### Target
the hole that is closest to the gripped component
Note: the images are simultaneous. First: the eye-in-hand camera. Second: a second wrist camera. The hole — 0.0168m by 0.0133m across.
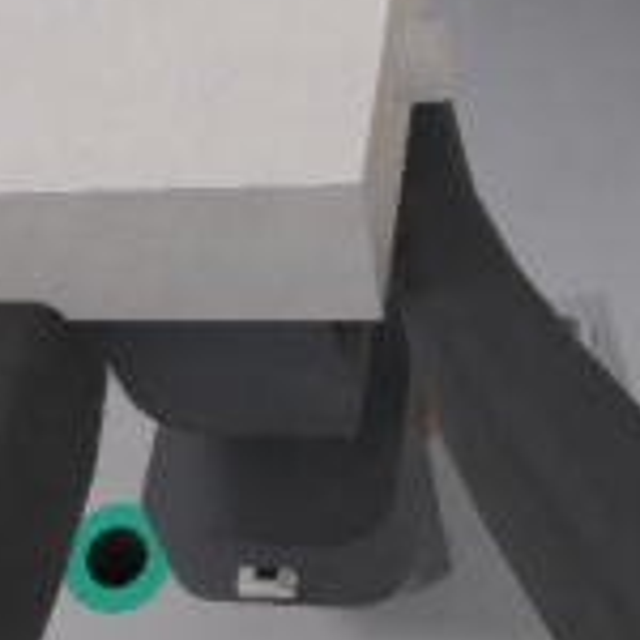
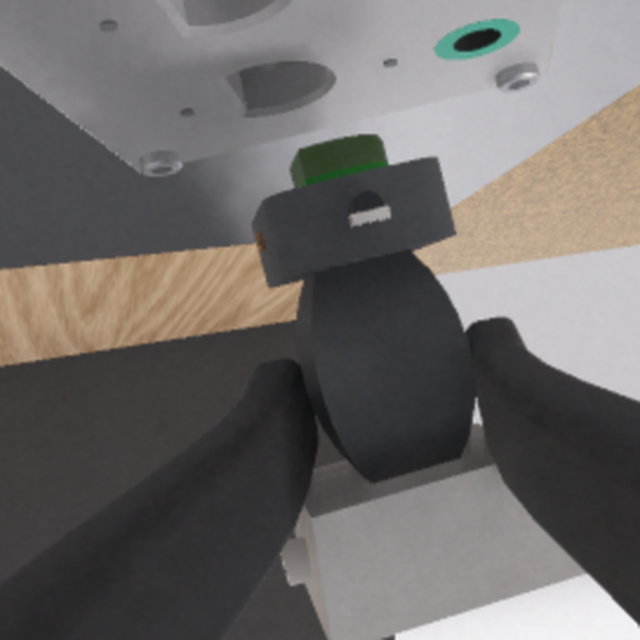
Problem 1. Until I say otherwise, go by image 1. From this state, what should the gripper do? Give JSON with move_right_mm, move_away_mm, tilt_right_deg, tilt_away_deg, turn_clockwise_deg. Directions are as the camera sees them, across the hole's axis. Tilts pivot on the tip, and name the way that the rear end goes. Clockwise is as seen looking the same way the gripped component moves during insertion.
{"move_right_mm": 5.3, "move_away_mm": -2.3, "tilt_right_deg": 1, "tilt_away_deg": -10, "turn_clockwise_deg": -14}
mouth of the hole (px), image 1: (392, 510)
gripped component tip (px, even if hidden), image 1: (323, 465)
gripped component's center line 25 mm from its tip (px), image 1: (268, 308)
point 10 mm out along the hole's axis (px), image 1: (380, 468)
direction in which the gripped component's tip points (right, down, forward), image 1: [0.25, 0.74, 0.62]
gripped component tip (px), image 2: (324, 150)
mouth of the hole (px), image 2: (270, 90)
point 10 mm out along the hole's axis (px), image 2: (284, 160)
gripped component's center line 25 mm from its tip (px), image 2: (369, 324)
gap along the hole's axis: 9.4 mm
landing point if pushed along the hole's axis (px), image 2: (311, 85)
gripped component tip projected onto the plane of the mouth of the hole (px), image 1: (336, 504)
